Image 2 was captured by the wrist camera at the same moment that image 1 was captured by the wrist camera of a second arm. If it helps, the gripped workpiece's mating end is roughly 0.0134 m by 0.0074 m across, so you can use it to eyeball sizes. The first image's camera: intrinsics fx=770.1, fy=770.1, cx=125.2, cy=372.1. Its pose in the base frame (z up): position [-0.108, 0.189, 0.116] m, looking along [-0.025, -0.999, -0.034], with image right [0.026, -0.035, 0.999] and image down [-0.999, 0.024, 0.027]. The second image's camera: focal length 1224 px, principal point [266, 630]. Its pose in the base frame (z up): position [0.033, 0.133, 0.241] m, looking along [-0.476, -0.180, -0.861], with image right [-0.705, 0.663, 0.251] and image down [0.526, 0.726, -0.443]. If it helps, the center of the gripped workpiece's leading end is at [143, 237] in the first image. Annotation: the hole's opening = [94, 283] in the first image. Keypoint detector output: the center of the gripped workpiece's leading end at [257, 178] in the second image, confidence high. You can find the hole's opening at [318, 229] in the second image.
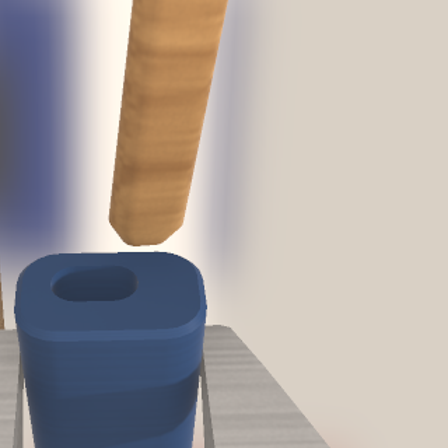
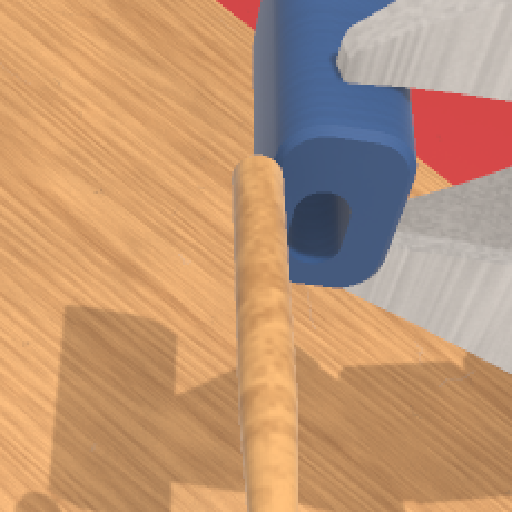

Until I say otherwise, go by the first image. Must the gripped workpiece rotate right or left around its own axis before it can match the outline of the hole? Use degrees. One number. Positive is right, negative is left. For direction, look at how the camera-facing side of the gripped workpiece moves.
-12

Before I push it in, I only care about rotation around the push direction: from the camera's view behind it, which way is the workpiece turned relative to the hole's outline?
Counterclockwise

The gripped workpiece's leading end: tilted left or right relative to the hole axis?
left

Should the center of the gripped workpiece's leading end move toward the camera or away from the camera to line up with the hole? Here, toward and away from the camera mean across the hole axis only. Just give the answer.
toward

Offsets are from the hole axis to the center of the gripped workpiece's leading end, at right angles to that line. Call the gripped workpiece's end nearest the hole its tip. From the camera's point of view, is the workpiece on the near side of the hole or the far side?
The far side.

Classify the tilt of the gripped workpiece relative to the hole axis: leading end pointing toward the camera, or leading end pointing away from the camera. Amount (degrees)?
0°
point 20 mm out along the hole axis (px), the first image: [90, 183]
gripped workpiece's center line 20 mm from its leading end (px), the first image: [158, 138]
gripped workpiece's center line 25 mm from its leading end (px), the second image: [262, 292]
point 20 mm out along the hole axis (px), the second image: [321, 327]
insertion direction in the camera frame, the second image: [-0.01, -0.89, 0.46]
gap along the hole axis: 0.0006 m
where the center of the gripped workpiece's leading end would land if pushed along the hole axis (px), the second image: [257, 175]
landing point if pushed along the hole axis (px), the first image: [143, 240]

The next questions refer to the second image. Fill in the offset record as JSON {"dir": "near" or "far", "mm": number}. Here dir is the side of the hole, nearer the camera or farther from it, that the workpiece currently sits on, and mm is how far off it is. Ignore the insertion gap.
{"dir": "near", "mm": 11.0}
